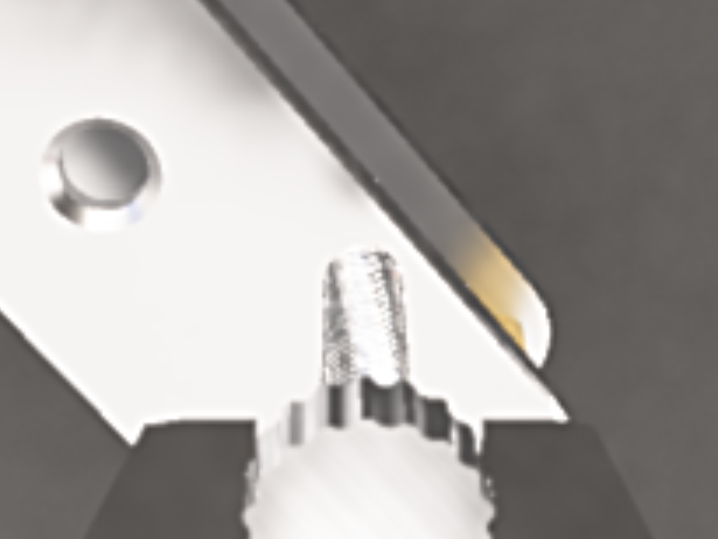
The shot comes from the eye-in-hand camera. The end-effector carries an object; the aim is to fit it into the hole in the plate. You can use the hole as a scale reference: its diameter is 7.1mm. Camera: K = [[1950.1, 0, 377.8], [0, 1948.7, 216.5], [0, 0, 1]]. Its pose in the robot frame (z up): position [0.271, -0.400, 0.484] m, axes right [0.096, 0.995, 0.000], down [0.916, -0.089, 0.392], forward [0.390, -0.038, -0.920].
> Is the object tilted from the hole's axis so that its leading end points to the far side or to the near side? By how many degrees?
far side, 1.0°

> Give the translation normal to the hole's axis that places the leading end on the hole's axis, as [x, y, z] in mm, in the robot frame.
[-6.0, -20.0, 0.0]

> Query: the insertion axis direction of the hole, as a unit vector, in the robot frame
[0.00, 0.00, -1.00]

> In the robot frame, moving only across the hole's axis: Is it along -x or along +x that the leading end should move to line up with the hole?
-x

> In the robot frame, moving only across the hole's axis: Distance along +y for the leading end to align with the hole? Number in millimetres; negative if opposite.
-20

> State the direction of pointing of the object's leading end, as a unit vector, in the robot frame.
[0.01, -0.02, -1.00]

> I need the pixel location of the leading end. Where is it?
(363, 280)

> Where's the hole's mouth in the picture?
(101, 175)

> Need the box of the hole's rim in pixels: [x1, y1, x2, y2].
[55, 132, 146, 217]

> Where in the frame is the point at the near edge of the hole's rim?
(107, 133)

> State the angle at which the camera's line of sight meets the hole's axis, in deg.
23.2°

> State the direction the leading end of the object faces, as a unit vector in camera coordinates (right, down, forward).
[-0.02, -0.38, 0.93]

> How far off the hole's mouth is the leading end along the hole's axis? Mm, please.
11 mm

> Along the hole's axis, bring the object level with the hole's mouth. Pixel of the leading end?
(363, 222)

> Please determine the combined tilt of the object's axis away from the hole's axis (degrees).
1.3°
